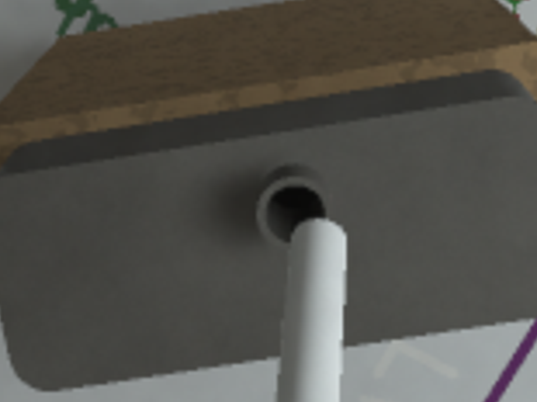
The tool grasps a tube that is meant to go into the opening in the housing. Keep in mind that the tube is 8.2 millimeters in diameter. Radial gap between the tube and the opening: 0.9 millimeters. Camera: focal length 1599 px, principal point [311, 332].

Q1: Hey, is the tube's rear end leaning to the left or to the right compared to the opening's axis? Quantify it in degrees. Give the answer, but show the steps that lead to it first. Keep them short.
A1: Tip at [319, 242]
30 mm back along its center line: [309, 374]
If it were straight, that would be at [324, 303]
The difference has a component of 14.5 px to the left
At about 7.67 px/mm, that's 14.5 / 7.67 = 1.9 mm
Its rear end leans asin(1.9 / 30) = 4° that way, so its tip points to the right
Final answer: 4° left
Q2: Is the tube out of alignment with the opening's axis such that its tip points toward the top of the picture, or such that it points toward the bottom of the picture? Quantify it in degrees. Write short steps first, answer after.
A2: Tip at [319, 242]
30 mm back along its center line: [309, 374]
If it were straight, that would be at [324, 303]
The difference has a component of 75.7 px toward the bottom of the picture
At about 7.27 px/mm, that's 75.7 / 7.27 = 10.4 mm
Its rear end leans asin(10.4 / 30) = 20° that way, so its tip points toward the top of the picture
Final answer: 20° up
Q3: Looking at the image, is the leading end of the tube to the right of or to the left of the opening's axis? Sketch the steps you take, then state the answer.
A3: Tip at [319, 242], opening at [295, 214]
Gap along the axis ≈ 32.0 mm
Pushed straight in, it lands at [314, 191]
Its miss has a component of 19.5 px to the right
Scale that way ≈ 6.03 px/mm
Offset = 19.5 / 6.03 = 3.2 mm
Final answer: right
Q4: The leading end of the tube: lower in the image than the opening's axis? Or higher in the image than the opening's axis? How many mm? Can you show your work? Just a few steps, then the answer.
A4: Tip at [319, 242], opening at [295, 214]
Gap along the axis ≈ 32.0 mm
Pushed straight in, it lands at [314, 191]
Its miss has a component of 23.3 px toward the top of the picture
Scale that way ≈ 5.88 px/mm
Offset = 23.3 / 5.88 = 4.0 mm
Final answer: 4.0 mm higher
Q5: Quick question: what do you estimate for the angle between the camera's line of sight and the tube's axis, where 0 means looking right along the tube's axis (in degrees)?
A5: 36
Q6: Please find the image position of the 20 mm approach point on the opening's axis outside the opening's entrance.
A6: [296, 246]
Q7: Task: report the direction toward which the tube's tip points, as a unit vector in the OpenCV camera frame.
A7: [0.05, -0.63, 0.78]
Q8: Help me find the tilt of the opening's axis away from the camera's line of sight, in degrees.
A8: 14
